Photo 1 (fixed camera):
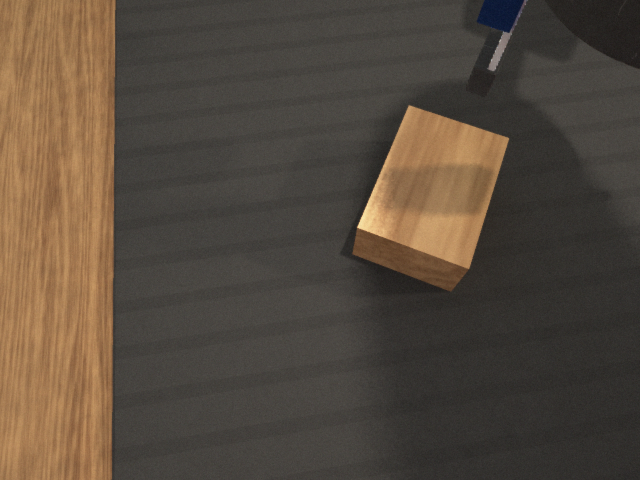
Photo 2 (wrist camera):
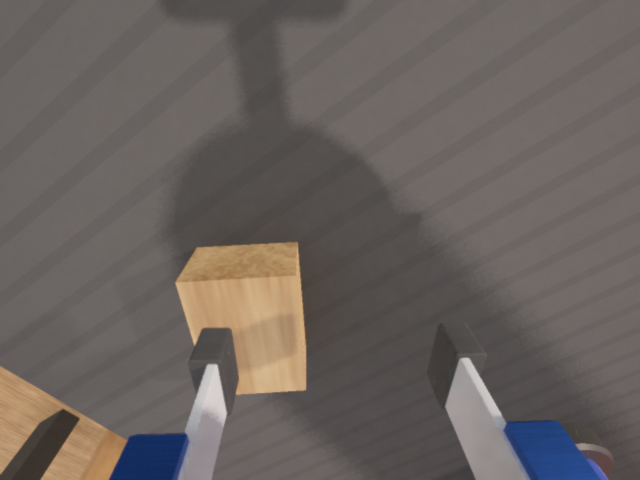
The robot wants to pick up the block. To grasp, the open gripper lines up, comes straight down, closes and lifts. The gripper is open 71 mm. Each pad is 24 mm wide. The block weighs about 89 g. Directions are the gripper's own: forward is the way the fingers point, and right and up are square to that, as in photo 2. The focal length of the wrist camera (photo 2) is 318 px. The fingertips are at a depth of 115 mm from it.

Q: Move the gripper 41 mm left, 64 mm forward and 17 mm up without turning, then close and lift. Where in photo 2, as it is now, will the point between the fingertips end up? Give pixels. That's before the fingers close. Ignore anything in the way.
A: [246, 233]

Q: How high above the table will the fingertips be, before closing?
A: 10 mm

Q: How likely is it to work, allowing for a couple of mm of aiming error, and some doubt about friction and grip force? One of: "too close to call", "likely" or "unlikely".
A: too close to call

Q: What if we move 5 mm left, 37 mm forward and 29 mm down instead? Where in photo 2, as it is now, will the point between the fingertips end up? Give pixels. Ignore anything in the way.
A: [316, 337]

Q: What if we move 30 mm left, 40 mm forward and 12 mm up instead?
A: [261, 266]

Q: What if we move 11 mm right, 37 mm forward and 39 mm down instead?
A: [347, 349]

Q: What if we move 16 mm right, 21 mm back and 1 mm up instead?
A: [391, 401]

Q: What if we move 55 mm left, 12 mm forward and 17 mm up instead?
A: [183, 297]

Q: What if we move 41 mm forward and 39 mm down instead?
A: [326, 346]

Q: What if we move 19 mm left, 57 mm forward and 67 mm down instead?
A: [292, 359]

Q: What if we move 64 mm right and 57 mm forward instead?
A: [447, 266]
